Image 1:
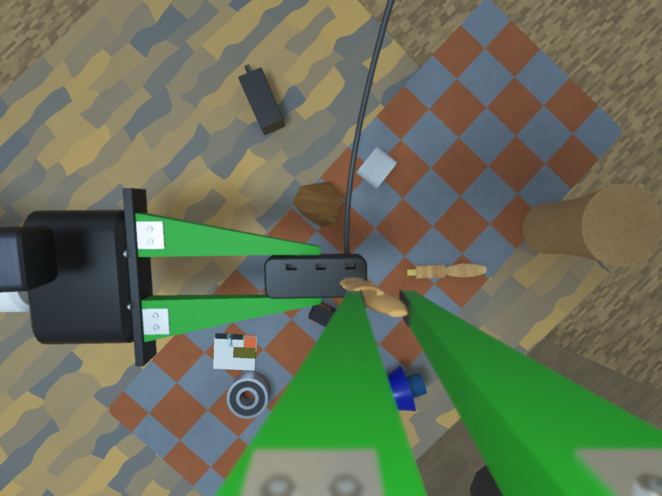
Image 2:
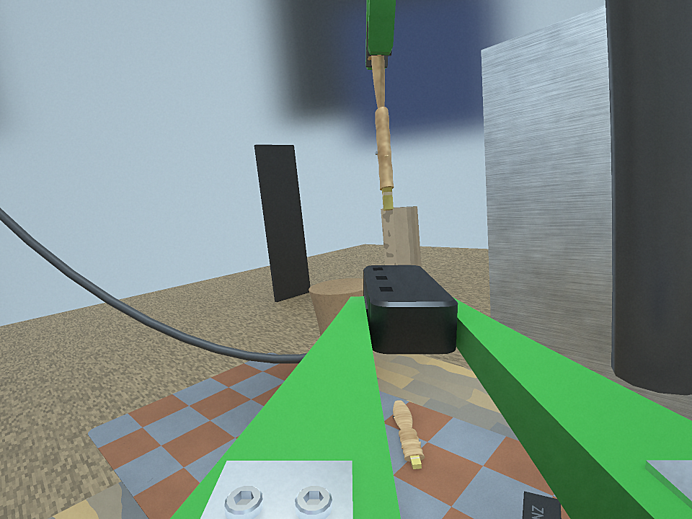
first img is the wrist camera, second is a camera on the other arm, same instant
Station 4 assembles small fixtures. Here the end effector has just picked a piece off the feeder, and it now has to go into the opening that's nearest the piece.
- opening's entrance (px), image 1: [350, 266]
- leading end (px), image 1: [349, 280]
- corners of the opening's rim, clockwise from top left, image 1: [345, 263], [355, 262], [355, 269], [345, 269]
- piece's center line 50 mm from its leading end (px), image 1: [372, 295]
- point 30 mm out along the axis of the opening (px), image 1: [355, 275]
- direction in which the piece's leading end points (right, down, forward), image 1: [-0.15, -0.05, 0.99]
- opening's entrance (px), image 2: [377, 269]
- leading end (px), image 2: [388, 209]
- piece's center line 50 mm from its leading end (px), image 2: [379, 88]
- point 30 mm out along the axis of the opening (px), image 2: [378, 199]
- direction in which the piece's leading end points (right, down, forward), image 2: [0.08, 1.00, 0.05]
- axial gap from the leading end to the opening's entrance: 25.7 mm
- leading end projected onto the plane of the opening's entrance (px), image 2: [387, 270]
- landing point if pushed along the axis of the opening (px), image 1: [346, 272]
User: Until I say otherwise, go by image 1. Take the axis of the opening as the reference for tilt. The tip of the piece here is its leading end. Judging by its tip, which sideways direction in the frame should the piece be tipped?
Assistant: Right
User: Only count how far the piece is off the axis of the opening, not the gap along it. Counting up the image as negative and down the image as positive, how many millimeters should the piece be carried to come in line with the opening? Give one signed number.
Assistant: -4.0 mm
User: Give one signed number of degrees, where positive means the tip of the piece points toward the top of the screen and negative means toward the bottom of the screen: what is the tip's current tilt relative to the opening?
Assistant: -4
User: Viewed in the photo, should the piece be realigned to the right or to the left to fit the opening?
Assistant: Right
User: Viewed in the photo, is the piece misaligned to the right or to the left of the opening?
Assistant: Left
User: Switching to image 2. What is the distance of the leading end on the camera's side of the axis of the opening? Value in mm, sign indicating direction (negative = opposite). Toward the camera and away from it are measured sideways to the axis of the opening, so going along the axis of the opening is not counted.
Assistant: 2.4
